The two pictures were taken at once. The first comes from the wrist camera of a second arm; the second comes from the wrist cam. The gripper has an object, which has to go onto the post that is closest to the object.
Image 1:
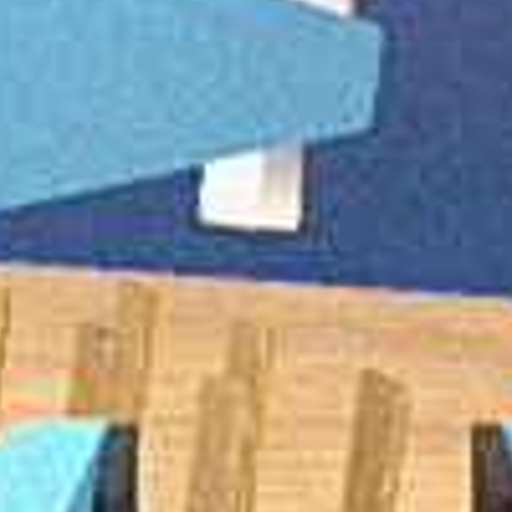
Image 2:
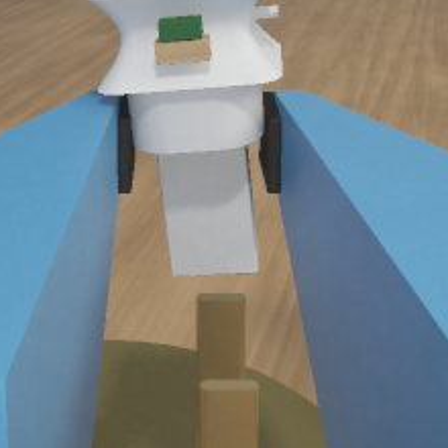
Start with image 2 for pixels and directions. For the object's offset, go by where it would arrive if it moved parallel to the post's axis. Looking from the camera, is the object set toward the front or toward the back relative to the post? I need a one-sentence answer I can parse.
It is set toward the back.
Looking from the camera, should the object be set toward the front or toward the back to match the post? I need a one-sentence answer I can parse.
It should be set toward the front.
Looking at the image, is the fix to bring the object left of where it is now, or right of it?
The fix is to bring it right.
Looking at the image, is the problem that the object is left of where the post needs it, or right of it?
It's left of it.
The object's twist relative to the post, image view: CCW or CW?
CW
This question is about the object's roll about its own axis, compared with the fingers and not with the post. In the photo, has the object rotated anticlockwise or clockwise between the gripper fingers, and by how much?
It has rotated 6° clockwise between the fingers.
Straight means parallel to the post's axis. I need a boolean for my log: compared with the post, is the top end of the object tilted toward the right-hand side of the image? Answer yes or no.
no
